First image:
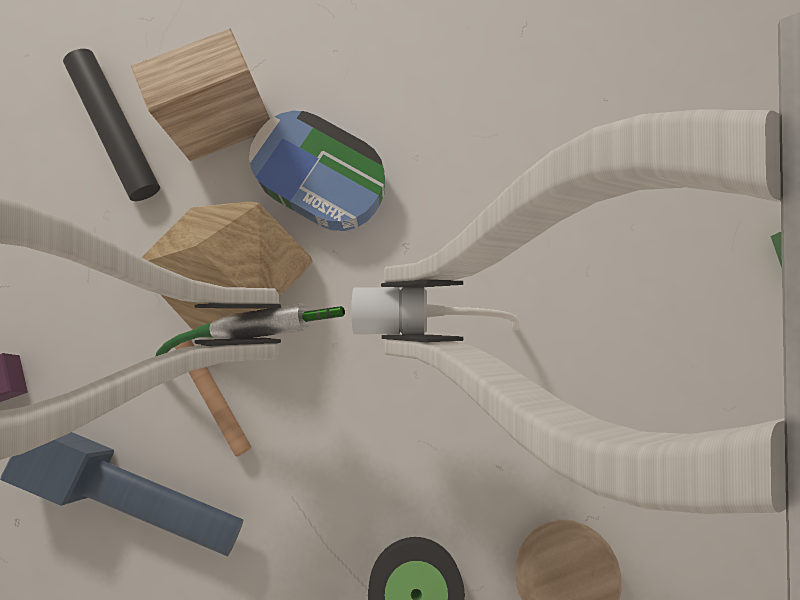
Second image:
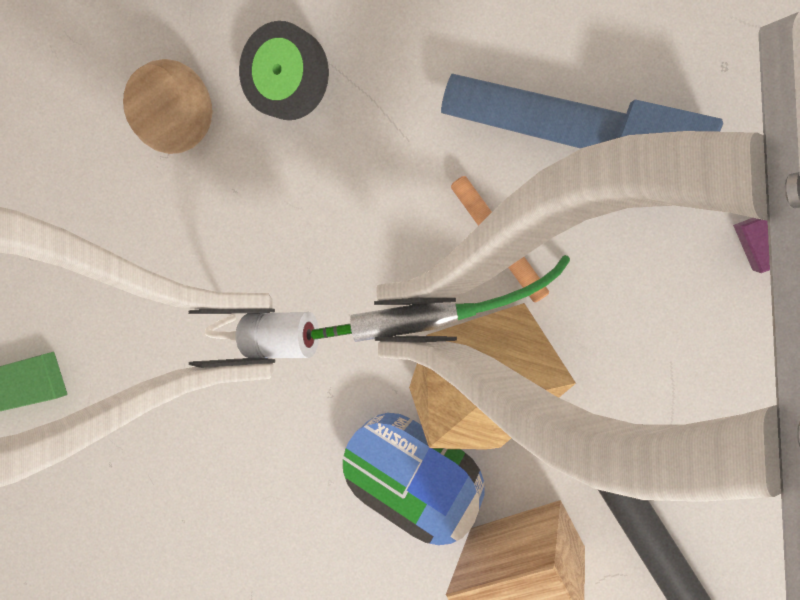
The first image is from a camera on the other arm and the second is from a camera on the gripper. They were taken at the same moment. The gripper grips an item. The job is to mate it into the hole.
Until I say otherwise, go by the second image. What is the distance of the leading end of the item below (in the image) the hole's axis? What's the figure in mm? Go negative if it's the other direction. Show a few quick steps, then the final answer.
Tip at (311, 334), hole at (308, 334)
Gap along the axis ≈ 3.0 mm
Pushed straight in, it lands at (303, 334)
Its miss has a component of 0.1 px down in the image
Scale that way ≈ 3.02 px/mm
Offset = 0.1 / 3.02 = 0.0 mm
So: 0.0

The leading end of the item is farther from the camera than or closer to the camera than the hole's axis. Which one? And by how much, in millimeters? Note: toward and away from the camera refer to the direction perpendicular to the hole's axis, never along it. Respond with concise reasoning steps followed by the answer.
The second image: tip at (311, 334), hole at (308, 334)
The first image: tip at (343, 311), hole at (354, 310)
Let g be the gap along the axis, d the offset away from the second image's camera, and s the offset downward in the second image
s ≈ 0.0 mm
In the second image it looks 0.9 mm out along the axis: 0.89 g + 0.46 d = 0.9
In the first image it looks 3.4 mm out along the axis: 0.99 g - 0.12 d = 3.4
Solving: g = 3.0 mm, d = -3.8 mm
So: 3.8 mm closer

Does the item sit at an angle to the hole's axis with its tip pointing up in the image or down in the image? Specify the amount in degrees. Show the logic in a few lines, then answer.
Tip at (311, 334)
30 mm back along its center line: (402, 320)
If it were straight, that would be at (399, 333)
The difference has a component of 13.2 px up in the image
At about 3.17 px/mm, that's 13.2 / 3.17 = 4.2 mm
Its back end leans asin(4.2 / 30) = 8° that way, so its tip points down in the image
So: 8° down

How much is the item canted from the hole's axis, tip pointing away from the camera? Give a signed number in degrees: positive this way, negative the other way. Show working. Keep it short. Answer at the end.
If it were straight, the item would be seen about 63° from end-on
It's seen about 75° from end-on
Its back end leans 75 - 63 = 12° farther from the camera, so its tip points closer to the camera
So: -12

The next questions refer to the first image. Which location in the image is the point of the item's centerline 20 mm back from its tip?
(287, 319)

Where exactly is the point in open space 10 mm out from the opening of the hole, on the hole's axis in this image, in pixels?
(324, 311)

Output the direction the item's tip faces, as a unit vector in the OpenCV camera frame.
[0.96, -0.14, -0.24]

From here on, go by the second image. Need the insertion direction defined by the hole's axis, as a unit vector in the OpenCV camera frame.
[-0.95, 0.03, 0.30]

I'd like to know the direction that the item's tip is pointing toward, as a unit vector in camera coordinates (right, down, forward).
[-0.98, 0.16, 0.09]

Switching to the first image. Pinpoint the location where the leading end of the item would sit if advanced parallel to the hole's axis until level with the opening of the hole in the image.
(352, 311)

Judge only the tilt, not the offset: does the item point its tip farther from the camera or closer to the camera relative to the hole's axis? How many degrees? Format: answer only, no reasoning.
12° closer

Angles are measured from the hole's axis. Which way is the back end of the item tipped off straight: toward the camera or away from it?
The back end is tipped away from the camera.
